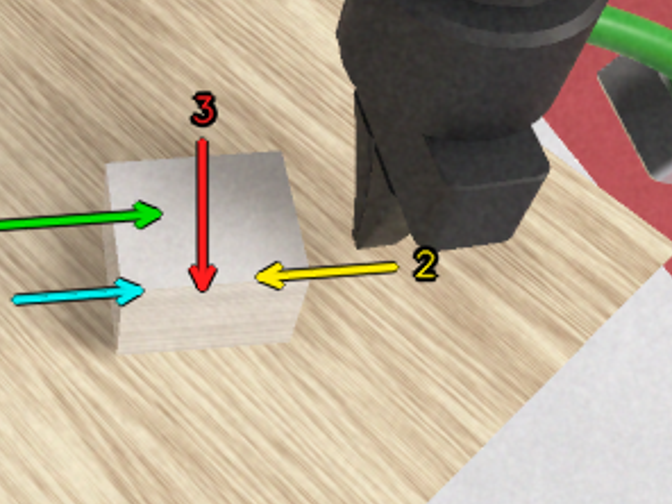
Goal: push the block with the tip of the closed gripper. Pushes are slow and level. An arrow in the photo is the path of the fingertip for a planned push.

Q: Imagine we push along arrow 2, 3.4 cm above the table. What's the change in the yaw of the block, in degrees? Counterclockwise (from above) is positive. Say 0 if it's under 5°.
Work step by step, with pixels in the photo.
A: The push goes from (394, 267) to (261, 277).
In the photo, it goes mostly left.
The center of mass is at (198, 254). Projected to the push's height, it's at (200, 245).
The push's line passes below the center of mass.
Pushing left, below the center of mass, turns it clockwise.
Answer: -8
